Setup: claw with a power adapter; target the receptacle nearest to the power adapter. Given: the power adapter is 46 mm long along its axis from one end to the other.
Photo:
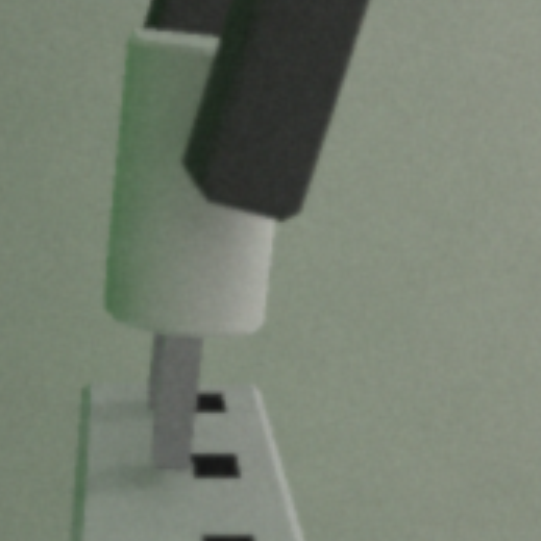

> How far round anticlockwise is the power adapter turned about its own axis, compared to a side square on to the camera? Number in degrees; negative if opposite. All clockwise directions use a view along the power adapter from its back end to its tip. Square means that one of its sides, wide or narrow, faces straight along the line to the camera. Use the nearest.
4

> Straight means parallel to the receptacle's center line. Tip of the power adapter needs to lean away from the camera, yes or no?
Yes

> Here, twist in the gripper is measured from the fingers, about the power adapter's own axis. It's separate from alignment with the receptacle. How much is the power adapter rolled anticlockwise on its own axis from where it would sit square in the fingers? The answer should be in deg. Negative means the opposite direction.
-6

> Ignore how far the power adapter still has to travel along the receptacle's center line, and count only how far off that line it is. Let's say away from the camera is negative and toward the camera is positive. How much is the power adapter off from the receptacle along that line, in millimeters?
+3 mm

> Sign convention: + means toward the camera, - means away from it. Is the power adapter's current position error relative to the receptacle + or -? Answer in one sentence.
The error is +.

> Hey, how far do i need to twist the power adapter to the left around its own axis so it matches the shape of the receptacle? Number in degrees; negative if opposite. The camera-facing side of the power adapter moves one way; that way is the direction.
0

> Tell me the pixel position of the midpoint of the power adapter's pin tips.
[166, 431]

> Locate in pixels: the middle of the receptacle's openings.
[209, 432]

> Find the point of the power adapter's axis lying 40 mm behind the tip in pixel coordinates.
[201, 97]

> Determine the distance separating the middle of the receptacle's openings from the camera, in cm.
17.8 cm

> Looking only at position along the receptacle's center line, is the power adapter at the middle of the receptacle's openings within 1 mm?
Yes

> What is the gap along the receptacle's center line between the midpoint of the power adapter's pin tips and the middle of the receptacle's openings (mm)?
1 mm

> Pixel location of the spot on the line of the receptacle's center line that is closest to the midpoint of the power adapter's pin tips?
[209, 425]

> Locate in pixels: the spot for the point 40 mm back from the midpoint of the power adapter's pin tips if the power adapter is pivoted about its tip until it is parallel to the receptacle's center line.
[182, 97]

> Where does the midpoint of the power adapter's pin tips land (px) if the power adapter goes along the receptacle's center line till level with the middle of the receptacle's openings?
[166, 437]
